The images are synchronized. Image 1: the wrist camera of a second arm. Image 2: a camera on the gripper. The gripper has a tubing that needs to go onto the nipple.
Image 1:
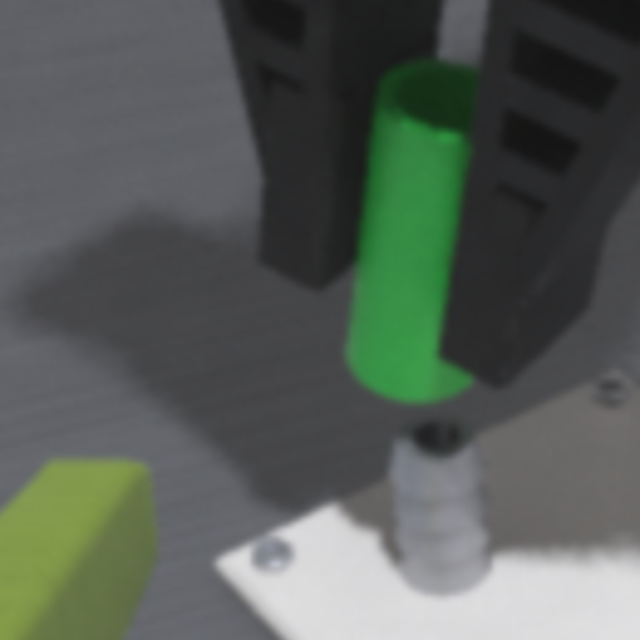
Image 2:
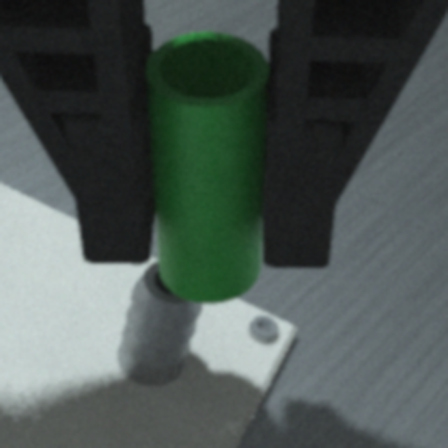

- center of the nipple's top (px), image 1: (435, 435)
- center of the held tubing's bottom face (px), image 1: (412, 358)
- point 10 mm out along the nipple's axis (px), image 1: (430, 369)
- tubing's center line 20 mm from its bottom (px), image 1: (431, 229)
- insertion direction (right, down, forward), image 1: [0.00, 0.83, 0.55]
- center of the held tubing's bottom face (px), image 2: (210, 265)
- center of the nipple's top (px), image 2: (172, 281)
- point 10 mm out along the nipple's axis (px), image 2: (183, 239)
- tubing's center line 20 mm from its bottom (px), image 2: (209, 170)
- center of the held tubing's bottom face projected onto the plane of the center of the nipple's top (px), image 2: (200, 299)
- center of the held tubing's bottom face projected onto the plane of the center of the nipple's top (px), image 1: (416, 412)
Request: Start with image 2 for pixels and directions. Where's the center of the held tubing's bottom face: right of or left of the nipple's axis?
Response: right
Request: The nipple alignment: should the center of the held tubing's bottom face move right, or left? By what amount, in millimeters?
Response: 5.1 mm left
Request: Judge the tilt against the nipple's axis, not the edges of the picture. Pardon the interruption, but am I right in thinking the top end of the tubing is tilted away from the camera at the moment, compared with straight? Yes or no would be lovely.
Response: No
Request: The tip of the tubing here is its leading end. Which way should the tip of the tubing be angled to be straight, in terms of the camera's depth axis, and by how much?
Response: Toward the camera, 2°
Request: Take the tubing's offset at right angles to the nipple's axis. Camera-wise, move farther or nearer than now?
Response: Farther
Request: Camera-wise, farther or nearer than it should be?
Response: Nearer
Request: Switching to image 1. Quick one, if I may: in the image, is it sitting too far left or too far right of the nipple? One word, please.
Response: left
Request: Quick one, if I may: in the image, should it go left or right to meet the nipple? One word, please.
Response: right
